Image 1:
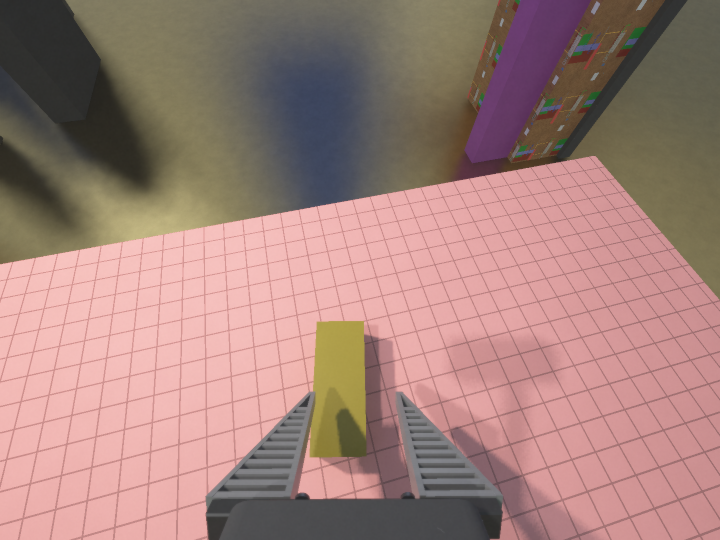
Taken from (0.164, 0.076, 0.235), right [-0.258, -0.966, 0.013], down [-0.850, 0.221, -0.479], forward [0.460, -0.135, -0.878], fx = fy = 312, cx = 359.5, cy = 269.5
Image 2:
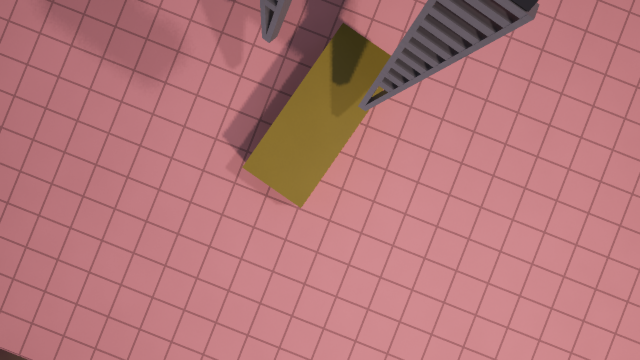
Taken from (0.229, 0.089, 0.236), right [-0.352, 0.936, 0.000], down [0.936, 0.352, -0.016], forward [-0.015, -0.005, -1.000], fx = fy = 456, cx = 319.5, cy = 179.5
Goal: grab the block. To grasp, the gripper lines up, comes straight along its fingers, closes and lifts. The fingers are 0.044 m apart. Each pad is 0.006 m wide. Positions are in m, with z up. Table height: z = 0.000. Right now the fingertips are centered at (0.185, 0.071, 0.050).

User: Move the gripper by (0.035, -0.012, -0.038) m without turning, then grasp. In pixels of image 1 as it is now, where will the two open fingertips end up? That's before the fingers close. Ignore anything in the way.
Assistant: (328, 348) and (390, 348)

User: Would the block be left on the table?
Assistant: Yes.

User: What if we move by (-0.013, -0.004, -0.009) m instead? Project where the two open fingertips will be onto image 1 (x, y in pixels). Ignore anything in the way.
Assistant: (328, 421) and (407, 421)

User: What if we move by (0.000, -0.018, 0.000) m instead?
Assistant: (348, 387) and (426, 387)

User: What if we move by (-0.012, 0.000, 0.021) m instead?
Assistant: (315, 417) and (408, 417)
